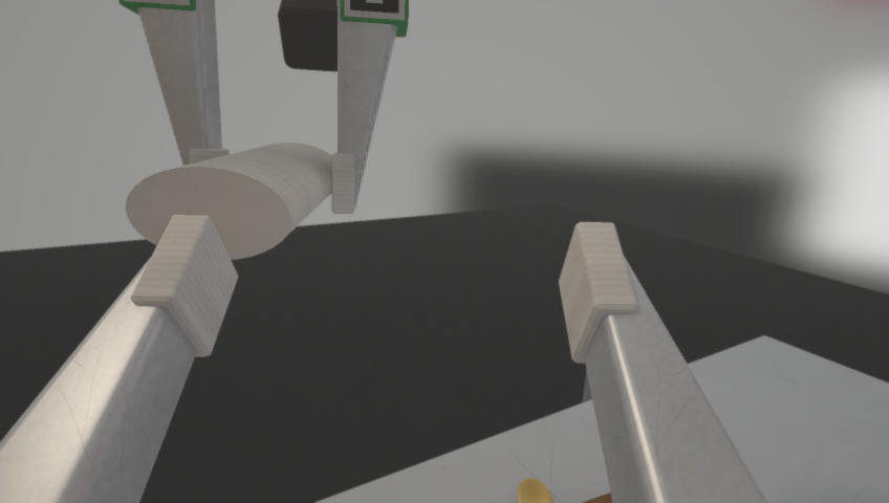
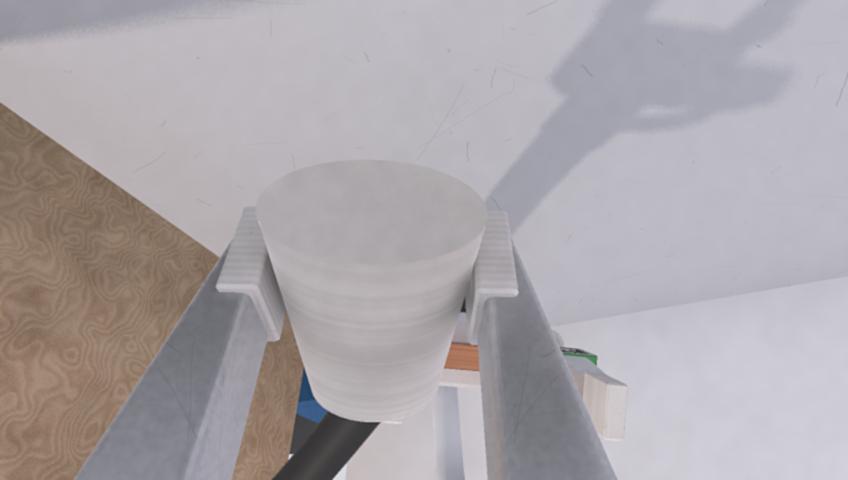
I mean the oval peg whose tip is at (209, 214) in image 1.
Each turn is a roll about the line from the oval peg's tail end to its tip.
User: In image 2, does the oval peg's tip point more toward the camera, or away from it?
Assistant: Away
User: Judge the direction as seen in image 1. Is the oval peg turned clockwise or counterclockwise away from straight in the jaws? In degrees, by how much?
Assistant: Clockwise, 2°
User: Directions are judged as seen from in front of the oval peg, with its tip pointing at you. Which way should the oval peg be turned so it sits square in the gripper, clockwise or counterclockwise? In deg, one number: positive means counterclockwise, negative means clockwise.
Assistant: 2
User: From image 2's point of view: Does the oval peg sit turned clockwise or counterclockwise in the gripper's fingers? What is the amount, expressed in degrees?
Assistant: Counterclockwise, 2°
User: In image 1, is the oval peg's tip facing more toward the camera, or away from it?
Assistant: Toward
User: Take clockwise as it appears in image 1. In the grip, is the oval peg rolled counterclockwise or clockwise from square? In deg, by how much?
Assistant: Clockwise, 2°
